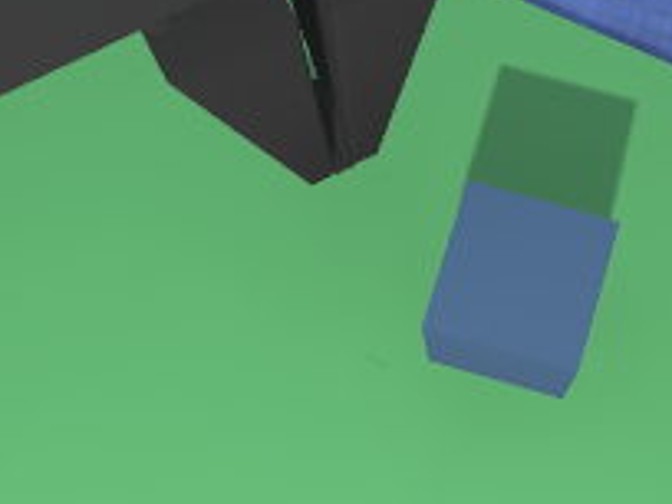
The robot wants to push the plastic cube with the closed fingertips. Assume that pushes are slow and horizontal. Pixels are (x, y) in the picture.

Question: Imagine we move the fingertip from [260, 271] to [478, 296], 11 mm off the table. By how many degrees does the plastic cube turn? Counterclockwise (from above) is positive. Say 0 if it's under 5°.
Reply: 0

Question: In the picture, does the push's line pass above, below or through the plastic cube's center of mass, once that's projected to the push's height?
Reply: Through it

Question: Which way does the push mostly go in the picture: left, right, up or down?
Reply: right
